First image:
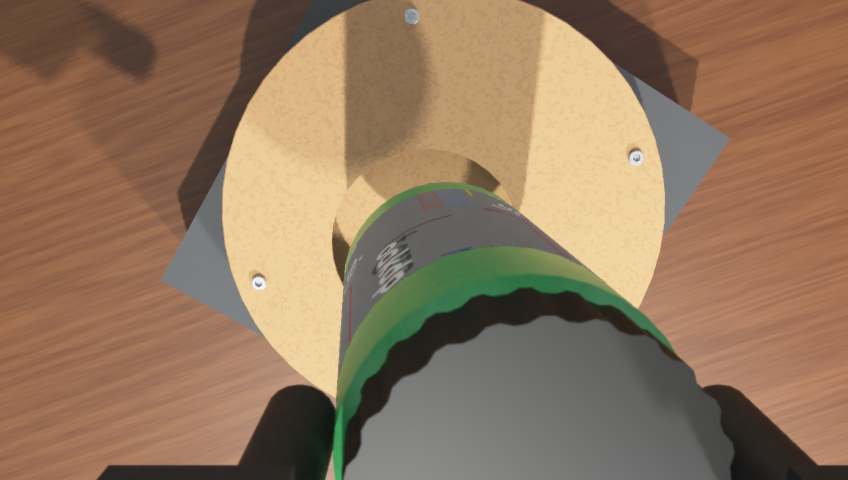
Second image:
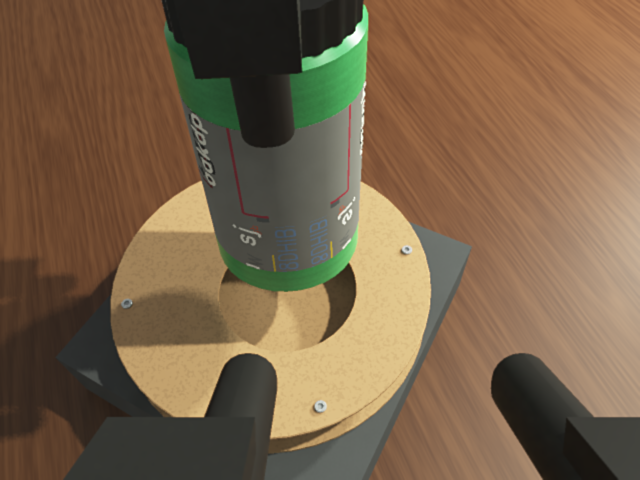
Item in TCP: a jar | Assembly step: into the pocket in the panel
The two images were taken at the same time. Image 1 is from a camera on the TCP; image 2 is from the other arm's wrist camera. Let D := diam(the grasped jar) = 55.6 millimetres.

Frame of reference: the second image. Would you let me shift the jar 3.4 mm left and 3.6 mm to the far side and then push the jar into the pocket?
No. That move goes the wrong way. Tilt the jar's rear end 3.9° to the near side, pivoting on its leading end. Move the jar 3.4 mm left and 3.6 mm to the near side. Then slide it straight in.
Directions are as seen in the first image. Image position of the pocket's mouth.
[426, 244]
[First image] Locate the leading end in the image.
[443, 279]
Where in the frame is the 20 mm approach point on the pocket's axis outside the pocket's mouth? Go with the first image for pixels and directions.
[428, 258]
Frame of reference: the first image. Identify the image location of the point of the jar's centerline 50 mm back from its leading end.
[472, 345]
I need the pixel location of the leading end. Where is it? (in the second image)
[288, 237]
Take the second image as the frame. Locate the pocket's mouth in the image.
[287, 287]
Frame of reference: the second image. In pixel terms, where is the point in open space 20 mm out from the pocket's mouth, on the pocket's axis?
[283, 262]
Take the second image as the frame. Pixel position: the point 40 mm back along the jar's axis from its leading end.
[281, 162]
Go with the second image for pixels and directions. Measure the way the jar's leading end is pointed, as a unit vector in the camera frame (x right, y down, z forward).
[0.02, 0.65, 0.76]
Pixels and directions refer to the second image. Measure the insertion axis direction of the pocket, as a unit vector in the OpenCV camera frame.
[0.04, 0.59, 0.81]
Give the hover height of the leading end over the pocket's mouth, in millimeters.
31.9 mm
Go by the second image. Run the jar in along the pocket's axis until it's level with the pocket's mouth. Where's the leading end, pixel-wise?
[294, 279]
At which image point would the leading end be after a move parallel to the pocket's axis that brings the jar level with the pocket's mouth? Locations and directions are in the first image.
[438, 252]
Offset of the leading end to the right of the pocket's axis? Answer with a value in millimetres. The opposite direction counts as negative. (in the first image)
+4.0
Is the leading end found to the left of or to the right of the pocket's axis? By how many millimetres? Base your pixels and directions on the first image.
right, 4.0 mm
